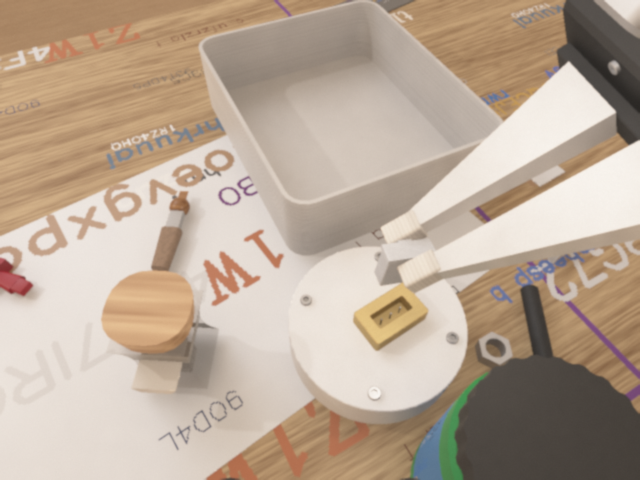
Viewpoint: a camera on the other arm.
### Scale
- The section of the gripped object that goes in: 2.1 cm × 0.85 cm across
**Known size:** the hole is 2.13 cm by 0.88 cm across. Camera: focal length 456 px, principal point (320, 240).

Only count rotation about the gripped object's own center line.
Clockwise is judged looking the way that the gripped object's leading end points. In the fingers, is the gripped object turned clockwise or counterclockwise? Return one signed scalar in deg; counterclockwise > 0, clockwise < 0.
-0.4
